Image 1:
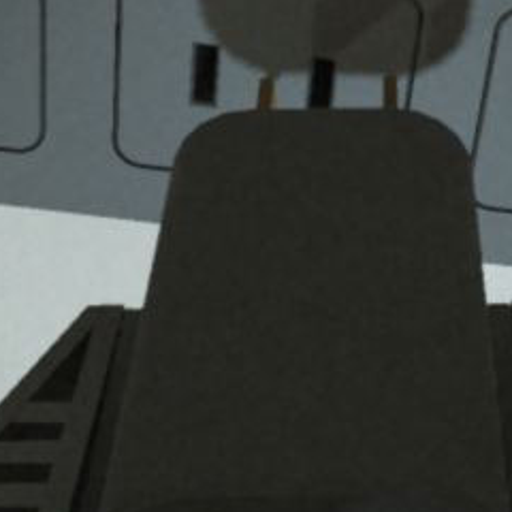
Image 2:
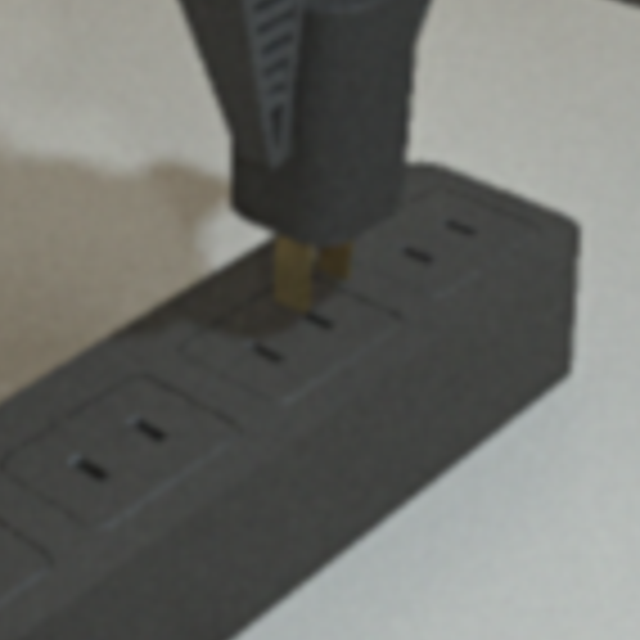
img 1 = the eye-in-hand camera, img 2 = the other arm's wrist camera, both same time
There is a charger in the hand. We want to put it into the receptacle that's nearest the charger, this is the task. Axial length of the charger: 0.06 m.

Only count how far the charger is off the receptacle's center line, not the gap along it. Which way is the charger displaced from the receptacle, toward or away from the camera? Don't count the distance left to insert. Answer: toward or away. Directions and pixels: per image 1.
toward
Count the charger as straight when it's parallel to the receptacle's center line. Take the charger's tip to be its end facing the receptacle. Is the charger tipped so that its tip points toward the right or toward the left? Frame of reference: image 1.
Its tip points toward the left.
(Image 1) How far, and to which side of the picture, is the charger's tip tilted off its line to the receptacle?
3° to the left
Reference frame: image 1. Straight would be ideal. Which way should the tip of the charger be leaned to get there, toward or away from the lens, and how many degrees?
Away from the lens, 4°
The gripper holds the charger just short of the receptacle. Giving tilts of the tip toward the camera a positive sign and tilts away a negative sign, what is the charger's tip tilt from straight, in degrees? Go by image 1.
+4°
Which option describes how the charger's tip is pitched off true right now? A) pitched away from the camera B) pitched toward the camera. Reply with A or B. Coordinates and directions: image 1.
B
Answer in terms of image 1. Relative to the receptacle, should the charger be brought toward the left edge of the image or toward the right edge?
It should be brought toward the left edge.
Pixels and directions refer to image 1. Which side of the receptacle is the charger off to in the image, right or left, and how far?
Right, 7.3 mm
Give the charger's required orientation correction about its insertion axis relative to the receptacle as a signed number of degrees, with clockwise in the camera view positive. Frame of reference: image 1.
8°
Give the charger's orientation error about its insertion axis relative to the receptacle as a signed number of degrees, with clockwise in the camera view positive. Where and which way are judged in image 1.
-8°
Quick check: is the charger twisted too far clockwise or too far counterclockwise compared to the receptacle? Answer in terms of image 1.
counterclockwise
